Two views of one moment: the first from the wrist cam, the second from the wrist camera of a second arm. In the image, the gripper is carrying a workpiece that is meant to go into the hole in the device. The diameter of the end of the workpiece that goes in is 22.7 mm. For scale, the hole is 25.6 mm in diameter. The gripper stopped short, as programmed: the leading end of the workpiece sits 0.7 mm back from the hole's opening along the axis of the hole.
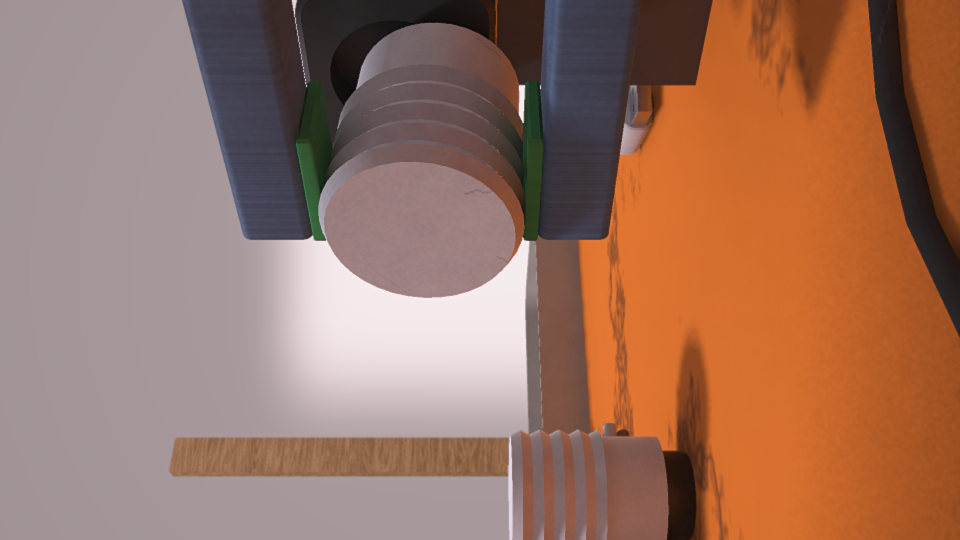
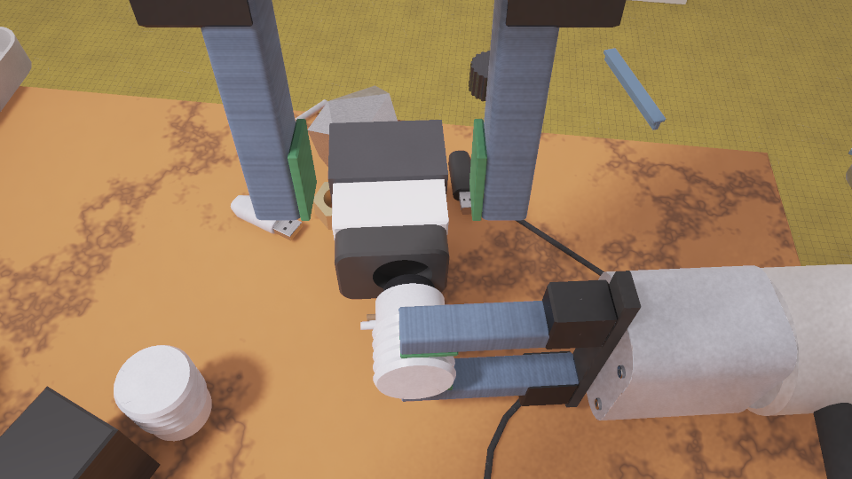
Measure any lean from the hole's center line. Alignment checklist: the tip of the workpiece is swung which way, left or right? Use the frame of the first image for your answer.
right

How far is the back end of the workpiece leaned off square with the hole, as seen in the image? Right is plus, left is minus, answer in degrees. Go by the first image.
-3°

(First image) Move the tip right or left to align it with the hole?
Left

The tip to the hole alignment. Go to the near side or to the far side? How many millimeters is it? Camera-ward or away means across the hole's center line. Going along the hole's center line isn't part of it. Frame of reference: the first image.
Far side, 3.6 mm
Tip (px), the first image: [442, 68]
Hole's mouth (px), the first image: [396, 77]
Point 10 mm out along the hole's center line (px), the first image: [393, 109]
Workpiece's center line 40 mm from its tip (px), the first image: [422, 213]
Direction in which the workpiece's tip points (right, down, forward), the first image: [0.05, -0.73, 0.68]
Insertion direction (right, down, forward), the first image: [0.00, -0.74, 0.68]
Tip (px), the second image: [408, 288]
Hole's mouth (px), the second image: [402, 276]
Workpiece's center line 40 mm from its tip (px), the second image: [414, 371]
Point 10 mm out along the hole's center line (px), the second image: [403, 296]
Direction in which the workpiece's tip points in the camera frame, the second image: [-0.07, -0.79, 0.61]
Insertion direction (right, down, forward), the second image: [-0.07, -0.82, 0.57]
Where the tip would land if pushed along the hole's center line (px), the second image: [408, 286]
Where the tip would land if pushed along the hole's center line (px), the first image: [442, 66]

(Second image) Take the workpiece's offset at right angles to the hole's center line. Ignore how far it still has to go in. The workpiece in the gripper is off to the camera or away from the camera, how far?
Away from the camera, 9.1 mm.
